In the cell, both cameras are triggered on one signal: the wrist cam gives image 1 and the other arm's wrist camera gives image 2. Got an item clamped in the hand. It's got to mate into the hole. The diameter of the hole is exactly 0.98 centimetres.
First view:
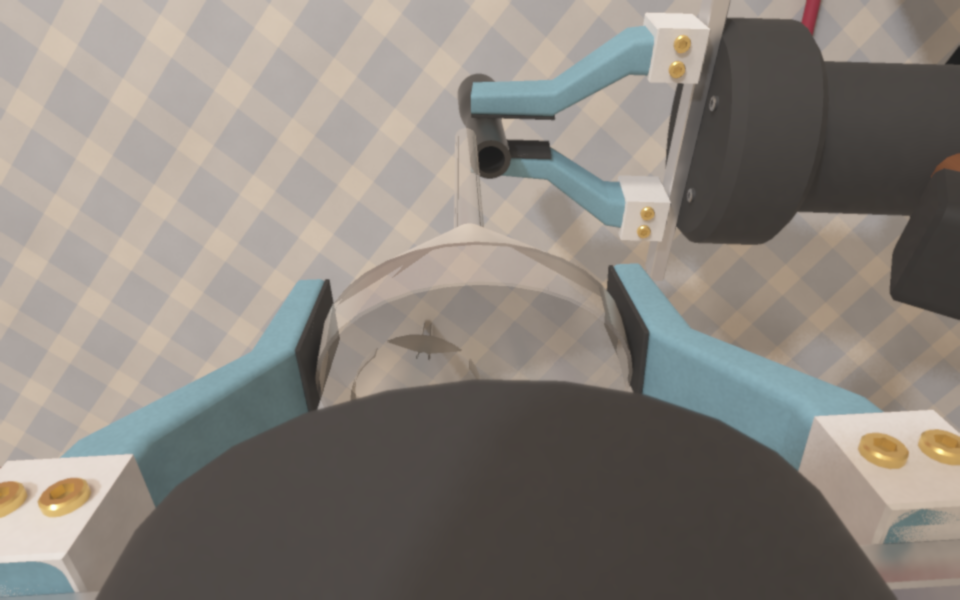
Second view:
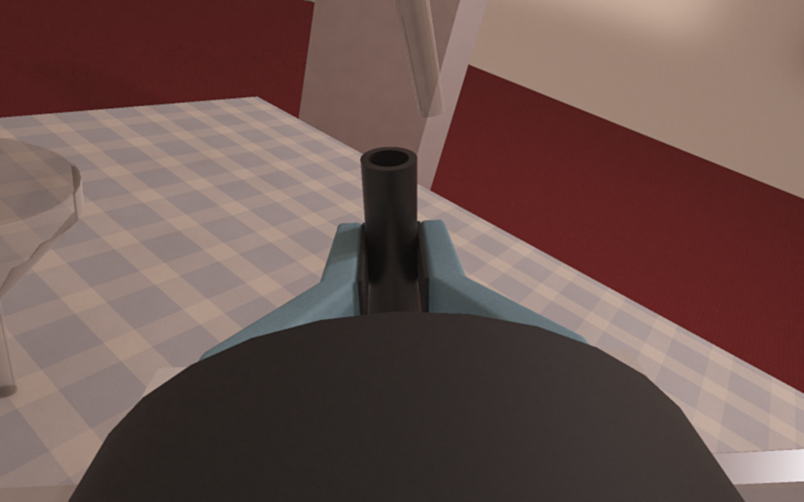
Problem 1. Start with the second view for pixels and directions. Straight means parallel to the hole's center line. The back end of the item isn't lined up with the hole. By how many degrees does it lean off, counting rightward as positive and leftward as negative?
-11°

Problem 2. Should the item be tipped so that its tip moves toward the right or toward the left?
Its tip should move toward the left.

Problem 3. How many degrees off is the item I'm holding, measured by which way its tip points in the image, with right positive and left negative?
11°

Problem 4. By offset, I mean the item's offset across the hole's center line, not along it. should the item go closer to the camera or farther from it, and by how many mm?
closer to the camera, 9 mm

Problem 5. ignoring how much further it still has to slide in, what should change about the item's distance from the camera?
make it closer

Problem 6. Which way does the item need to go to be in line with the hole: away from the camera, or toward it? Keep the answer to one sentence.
It needs to go toward the camera.

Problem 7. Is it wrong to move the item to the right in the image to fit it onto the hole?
Yes
